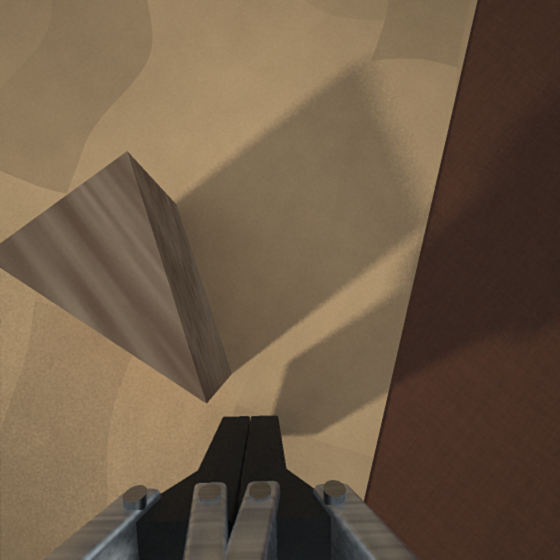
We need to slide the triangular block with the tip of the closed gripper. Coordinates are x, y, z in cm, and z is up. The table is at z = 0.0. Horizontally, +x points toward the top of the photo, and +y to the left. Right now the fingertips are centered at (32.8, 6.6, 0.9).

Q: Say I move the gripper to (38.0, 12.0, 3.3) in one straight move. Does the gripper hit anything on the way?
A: Yes

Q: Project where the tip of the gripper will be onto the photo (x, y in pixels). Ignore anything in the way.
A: (36, 270)

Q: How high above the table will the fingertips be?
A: 3.3 cm

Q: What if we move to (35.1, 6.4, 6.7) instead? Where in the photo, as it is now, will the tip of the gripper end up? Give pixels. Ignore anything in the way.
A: (231, 438)

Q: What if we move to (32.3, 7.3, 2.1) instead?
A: (220, 480)
